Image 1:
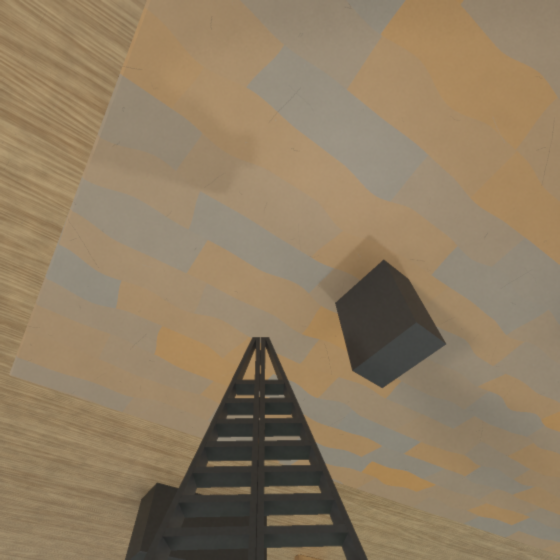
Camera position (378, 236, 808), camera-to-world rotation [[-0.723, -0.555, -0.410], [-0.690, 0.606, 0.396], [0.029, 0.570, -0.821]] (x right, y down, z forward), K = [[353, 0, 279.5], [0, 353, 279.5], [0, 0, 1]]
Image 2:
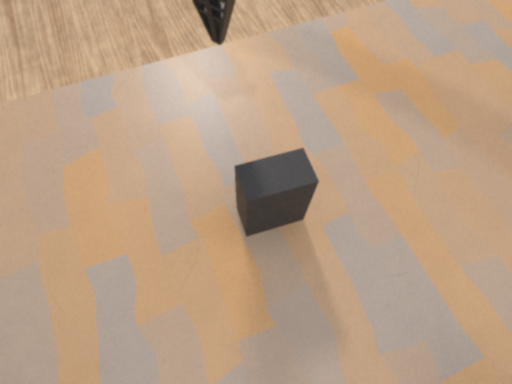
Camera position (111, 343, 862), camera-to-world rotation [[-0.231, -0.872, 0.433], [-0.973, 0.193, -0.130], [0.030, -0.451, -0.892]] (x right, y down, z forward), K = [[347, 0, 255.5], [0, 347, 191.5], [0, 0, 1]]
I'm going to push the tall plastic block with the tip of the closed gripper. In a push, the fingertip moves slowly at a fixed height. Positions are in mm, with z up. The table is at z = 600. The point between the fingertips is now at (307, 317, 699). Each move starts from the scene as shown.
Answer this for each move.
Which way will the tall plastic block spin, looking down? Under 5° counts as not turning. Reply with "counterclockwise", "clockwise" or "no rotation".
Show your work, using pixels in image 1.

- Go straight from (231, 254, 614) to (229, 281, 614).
Center of mass: (383, 320)
Path: (416, 250) to (385, 278)
Looking along the push, its line passes 11 mm right of the center of mass.
Pushing on the right turns it counterclockwise.
Answer: counterclockwise

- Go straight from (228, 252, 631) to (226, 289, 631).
Center of mass: (383, 320)
Path: (432, 266) to (385, 304)
Looking along the push, its line passes 8 mm right of the center of mass.
Pushing on the right turns it counterclockwise.
Answer: counterclockwise
